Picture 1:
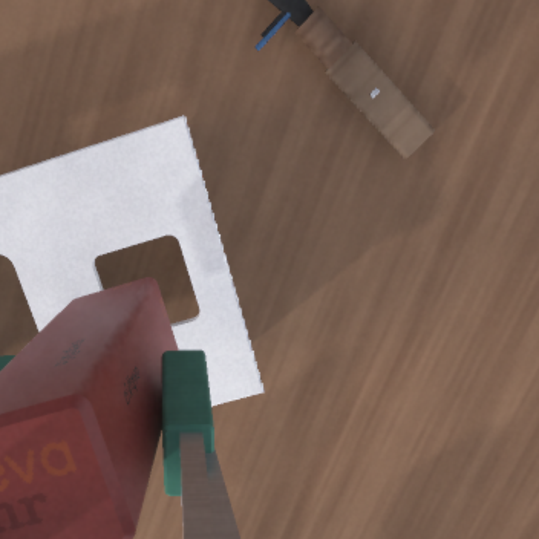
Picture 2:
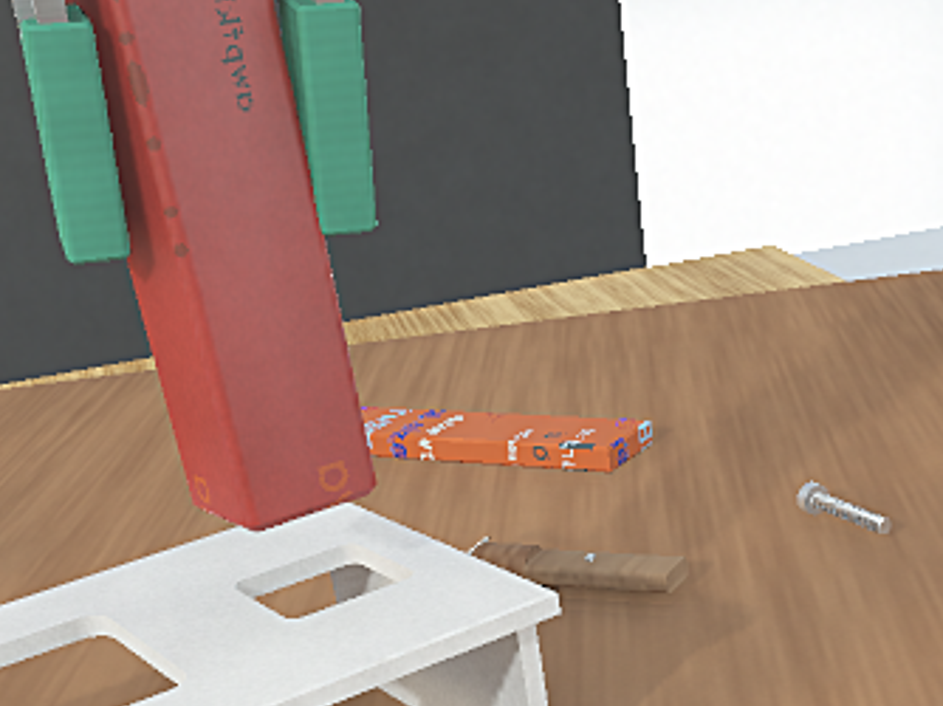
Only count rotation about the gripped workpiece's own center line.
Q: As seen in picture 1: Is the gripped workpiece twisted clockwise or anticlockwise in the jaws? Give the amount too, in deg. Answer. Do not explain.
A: 16° anticlockwise
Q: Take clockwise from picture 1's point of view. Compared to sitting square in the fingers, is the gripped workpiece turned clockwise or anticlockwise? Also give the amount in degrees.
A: 16° anticlockwise
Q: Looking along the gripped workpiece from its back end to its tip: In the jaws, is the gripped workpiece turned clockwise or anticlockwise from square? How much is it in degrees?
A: 16° anticlockwise
